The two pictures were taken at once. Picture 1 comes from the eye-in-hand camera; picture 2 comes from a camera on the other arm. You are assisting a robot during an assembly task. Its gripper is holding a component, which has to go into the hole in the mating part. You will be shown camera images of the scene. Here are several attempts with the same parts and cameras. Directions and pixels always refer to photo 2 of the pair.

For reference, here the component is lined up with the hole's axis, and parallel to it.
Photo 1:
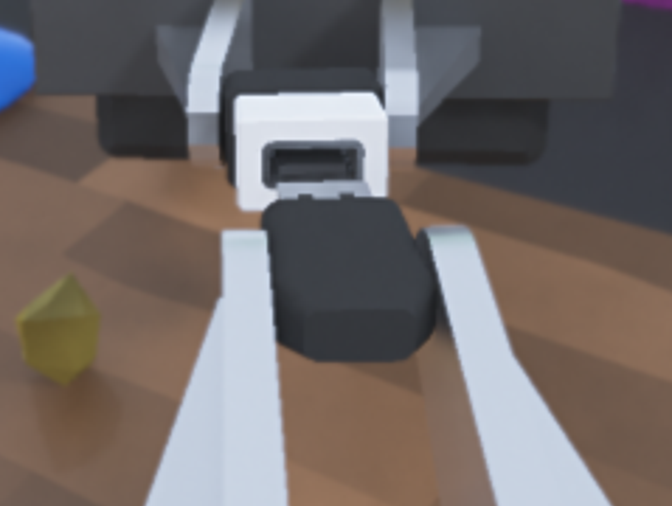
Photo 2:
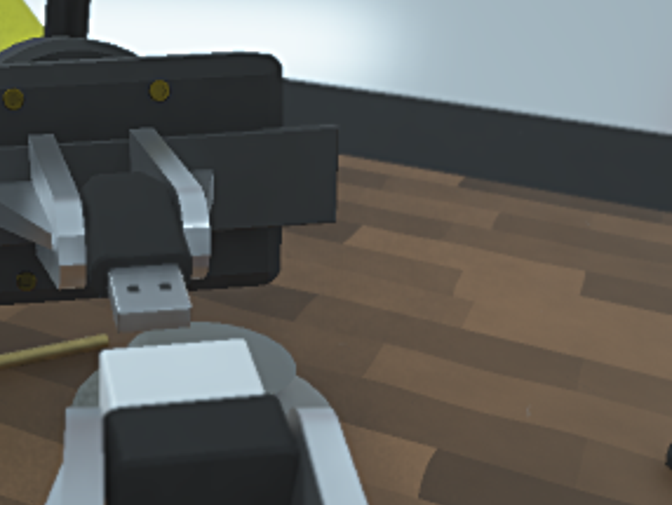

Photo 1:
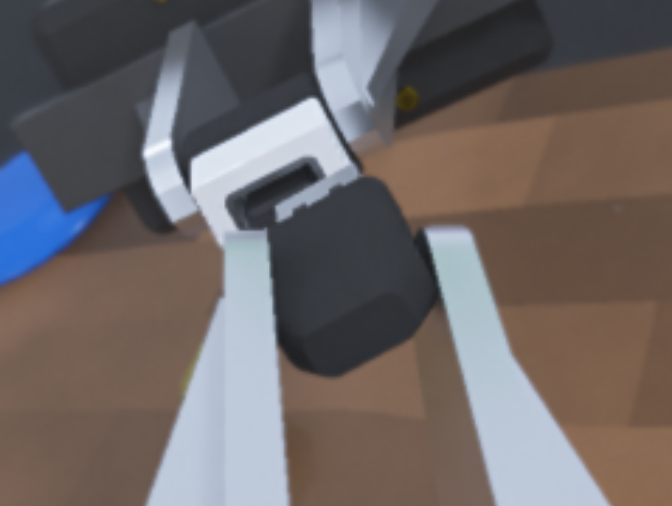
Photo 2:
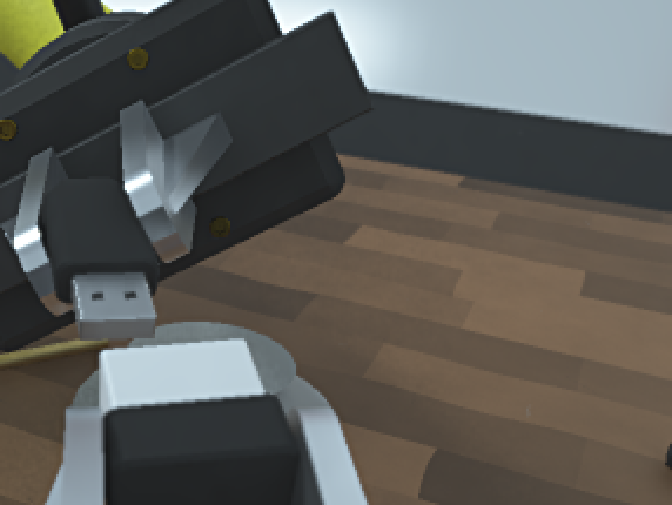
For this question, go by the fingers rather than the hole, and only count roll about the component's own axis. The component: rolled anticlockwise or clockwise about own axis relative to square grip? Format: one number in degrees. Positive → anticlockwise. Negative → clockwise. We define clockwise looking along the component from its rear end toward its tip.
30
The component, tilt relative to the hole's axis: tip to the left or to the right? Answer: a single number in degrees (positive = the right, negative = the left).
0
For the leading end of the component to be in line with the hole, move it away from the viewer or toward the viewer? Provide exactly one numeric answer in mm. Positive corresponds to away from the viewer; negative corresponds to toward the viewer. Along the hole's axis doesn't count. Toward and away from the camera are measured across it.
2
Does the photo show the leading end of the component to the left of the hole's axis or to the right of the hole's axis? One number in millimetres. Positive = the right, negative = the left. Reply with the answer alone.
-6
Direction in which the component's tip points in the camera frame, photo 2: [0.12, 0.65, -0.75]

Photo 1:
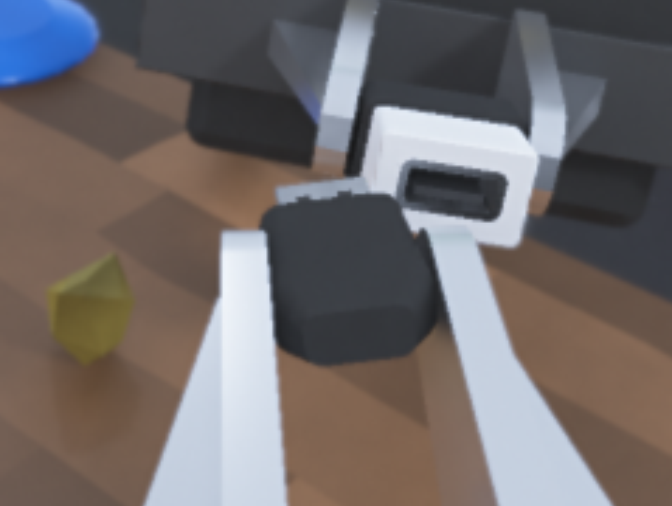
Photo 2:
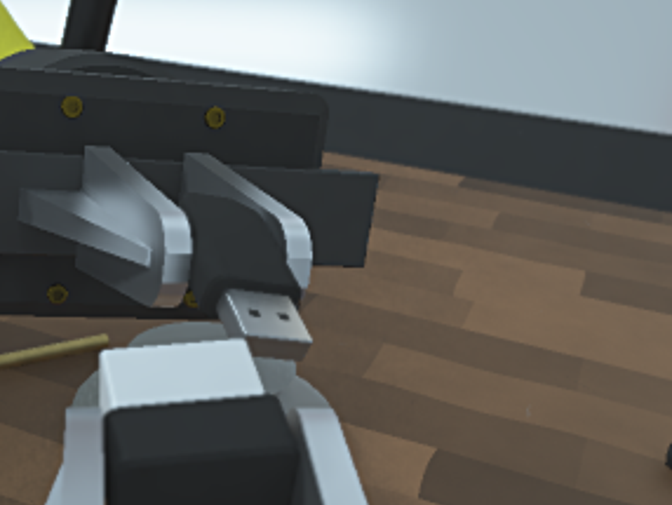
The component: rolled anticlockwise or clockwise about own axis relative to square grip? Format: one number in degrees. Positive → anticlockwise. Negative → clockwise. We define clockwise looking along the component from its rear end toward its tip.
6
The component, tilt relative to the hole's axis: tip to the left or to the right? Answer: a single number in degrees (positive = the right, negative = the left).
3
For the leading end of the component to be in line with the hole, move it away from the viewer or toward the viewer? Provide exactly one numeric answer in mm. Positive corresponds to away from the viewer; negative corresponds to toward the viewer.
-7
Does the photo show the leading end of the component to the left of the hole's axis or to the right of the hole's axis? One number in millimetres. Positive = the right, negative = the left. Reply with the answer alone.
16
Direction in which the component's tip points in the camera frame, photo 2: [0.18, 0.65, -0.74]

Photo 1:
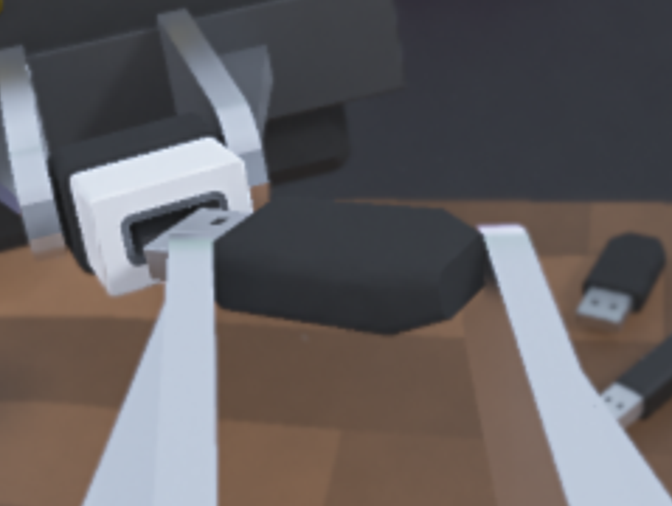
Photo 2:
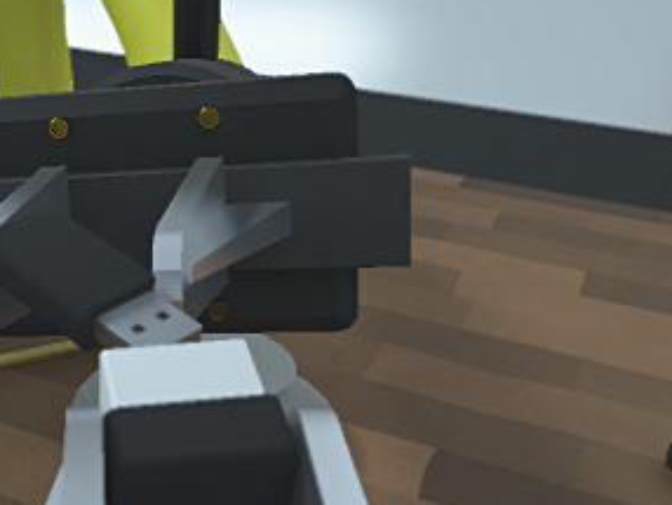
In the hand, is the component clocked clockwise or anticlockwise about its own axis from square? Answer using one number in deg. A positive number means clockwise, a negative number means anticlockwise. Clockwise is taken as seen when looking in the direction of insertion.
-18
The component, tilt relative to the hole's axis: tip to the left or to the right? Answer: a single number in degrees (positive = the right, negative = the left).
32
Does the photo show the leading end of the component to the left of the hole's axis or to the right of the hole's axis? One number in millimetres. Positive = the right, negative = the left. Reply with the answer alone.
2
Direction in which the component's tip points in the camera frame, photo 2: [0.65, 0.50, -0.57]
